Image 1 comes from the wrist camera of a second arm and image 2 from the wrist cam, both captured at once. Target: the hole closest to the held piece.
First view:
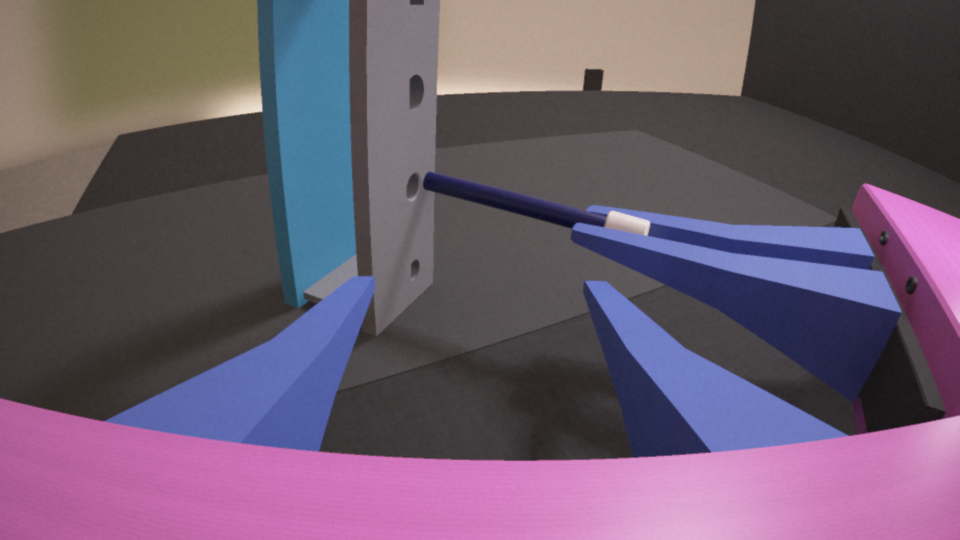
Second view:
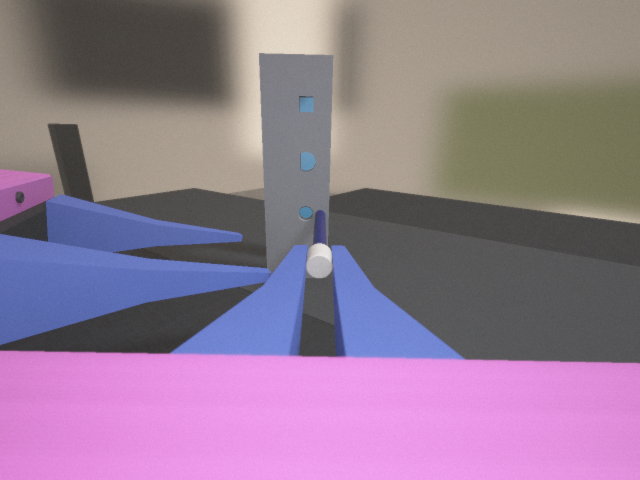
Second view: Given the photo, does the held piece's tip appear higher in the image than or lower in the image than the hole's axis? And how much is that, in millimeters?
lower, 0.8 mm
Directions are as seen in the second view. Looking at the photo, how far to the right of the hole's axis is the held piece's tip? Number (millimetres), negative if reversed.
9.3
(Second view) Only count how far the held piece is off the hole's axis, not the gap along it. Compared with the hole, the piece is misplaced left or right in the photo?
Right
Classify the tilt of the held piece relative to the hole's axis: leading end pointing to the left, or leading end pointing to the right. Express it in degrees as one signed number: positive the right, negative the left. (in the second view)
1
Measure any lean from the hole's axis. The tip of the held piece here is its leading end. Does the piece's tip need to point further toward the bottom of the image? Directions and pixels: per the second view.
Yes
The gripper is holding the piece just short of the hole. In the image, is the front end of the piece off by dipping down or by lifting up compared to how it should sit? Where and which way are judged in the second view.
up
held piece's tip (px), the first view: [427, 180]
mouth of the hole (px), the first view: [413, 186]
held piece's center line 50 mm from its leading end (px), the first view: [563, 215]
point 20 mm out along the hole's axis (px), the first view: [467, 198]
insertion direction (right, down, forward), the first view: [-0.91, -0.24, 0.33]
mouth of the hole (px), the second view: [305, 213]
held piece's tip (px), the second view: [320, 215]
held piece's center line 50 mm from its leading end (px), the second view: [319, 243]
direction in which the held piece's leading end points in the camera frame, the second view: [0.01, -0.35, 0.94]
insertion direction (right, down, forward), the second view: [-0.02, -0.32, 0.95]
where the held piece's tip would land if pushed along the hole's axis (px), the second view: [320, 214]
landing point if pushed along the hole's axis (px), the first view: [427, 180]
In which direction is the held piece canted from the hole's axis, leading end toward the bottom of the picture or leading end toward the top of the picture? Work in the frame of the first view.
up
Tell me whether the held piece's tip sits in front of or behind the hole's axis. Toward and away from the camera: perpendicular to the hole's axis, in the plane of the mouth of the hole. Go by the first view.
behind
